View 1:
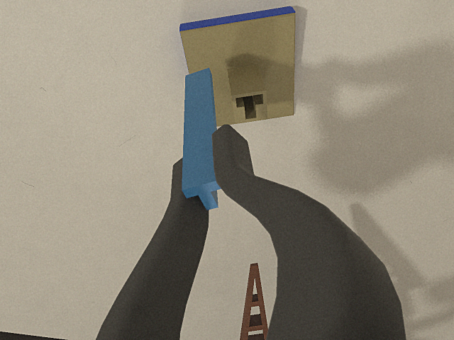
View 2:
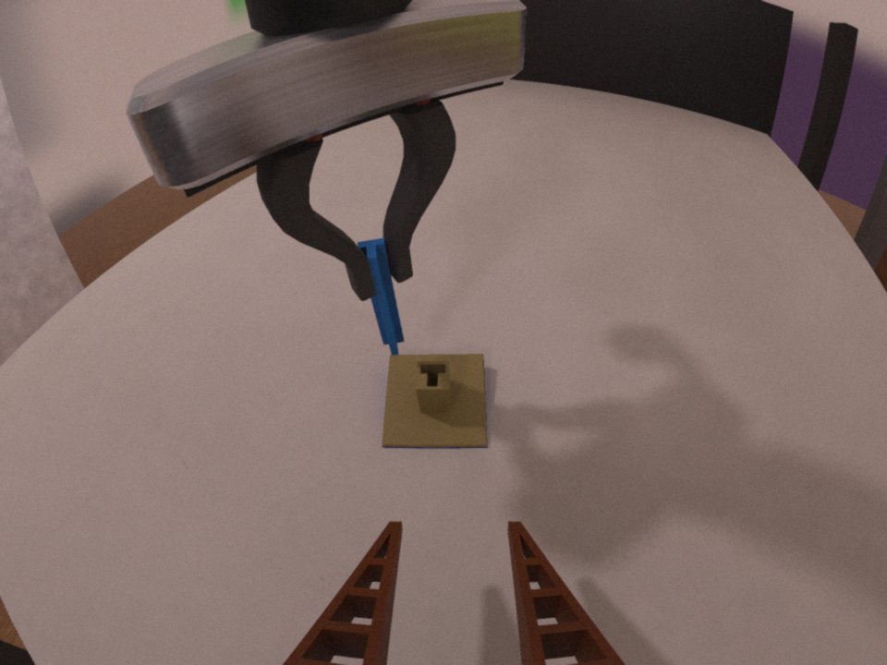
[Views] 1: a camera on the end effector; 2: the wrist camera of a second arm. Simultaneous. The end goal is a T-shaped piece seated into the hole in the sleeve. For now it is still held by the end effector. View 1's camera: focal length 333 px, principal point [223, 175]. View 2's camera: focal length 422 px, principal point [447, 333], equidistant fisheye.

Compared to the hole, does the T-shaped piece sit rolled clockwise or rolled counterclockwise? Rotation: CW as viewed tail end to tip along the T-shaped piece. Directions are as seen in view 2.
Counterclockwise
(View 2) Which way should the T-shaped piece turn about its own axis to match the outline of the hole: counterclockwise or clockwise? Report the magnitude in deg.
Clockwise, 10°
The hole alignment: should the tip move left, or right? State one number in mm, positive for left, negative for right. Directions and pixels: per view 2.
-16.5
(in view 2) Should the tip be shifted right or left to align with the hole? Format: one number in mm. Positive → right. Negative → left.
16.5
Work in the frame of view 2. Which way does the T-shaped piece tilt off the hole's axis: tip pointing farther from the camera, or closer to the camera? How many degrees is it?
0°
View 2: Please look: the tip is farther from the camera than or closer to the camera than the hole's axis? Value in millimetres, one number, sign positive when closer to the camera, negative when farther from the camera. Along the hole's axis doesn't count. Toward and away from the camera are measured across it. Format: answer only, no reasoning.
-21.1
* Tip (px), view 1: [201, 82]
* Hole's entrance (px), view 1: [250, 107]
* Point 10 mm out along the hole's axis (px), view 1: [252, 119]
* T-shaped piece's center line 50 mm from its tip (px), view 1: [204, 154]
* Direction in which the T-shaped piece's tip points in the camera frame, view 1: [-0.07, -0.69, 0.72]
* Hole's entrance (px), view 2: [432, 375]
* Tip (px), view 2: [394, 346]
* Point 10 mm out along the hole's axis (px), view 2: [431, 364]
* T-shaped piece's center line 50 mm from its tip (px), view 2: [378, 282]
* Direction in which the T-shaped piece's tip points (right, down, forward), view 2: [0.03, 0.58, 0.82]
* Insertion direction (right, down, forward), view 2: [0.03, 0.58, 0.81]
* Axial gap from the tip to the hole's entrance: 0.5 mm
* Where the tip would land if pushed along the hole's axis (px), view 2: [394, 346]
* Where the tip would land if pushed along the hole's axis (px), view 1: [201, 82]
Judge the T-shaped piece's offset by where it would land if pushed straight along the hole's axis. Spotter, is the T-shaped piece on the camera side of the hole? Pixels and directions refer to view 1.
Yes
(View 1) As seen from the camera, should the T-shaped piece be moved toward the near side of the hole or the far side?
far
